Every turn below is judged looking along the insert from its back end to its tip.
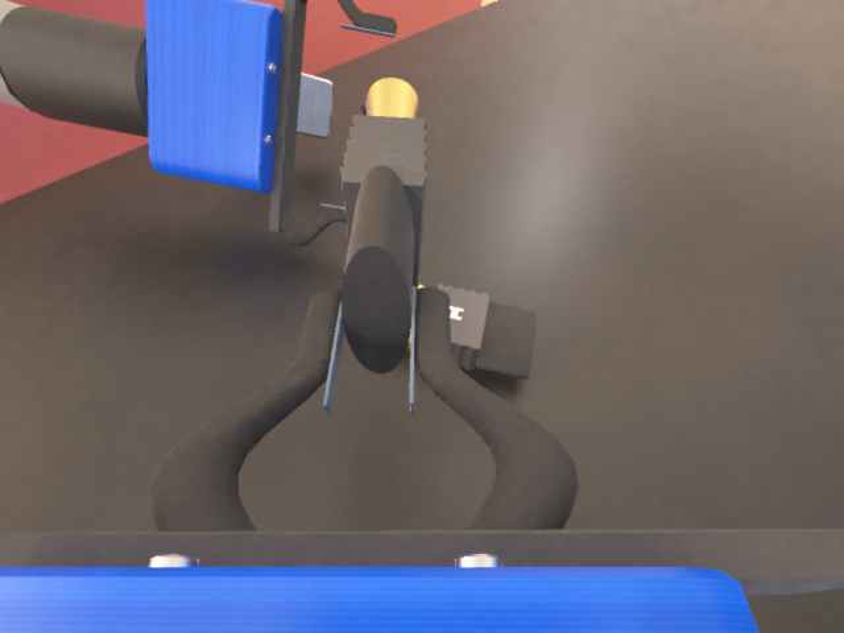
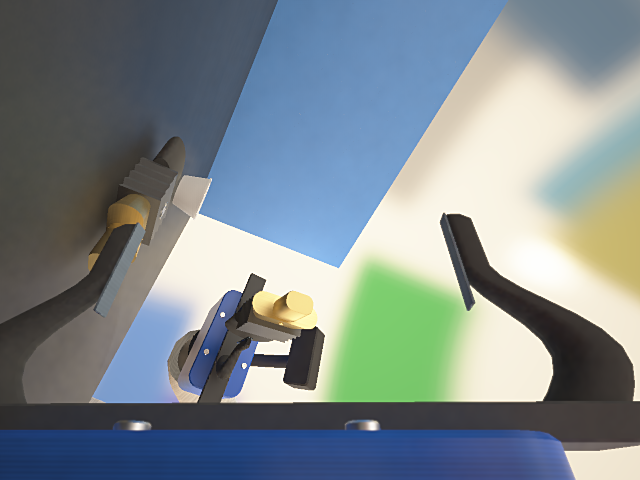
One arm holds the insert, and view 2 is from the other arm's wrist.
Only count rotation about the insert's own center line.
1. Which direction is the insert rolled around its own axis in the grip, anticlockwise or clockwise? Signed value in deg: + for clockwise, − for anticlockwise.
6
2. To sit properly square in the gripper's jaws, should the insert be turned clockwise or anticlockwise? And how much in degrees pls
anticlockwise, 6 deg
